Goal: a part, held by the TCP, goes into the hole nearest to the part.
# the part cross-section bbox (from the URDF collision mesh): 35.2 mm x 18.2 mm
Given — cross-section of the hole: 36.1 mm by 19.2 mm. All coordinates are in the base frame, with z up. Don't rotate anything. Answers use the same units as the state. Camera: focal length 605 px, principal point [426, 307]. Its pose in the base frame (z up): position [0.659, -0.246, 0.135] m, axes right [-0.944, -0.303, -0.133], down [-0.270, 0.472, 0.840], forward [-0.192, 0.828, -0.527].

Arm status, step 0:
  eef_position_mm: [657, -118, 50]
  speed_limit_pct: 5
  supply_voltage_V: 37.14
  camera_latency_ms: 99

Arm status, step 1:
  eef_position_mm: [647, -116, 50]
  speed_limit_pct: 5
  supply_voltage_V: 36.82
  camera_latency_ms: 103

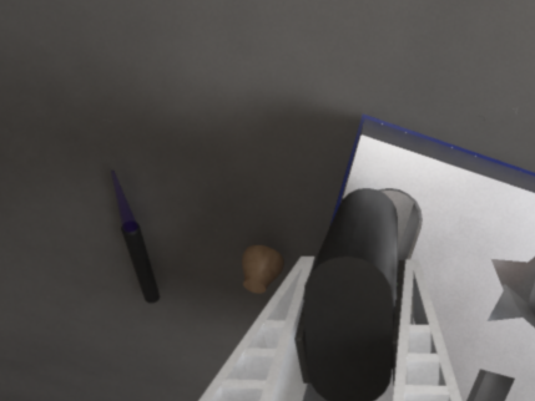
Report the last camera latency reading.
103 ms
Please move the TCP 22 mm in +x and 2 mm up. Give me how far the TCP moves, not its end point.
[22, 0, 2]
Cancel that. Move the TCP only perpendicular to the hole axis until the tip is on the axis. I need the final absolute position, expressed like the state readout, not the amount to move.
[642, -114, 51]
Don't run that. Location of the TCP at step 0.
[657, -118, 50]
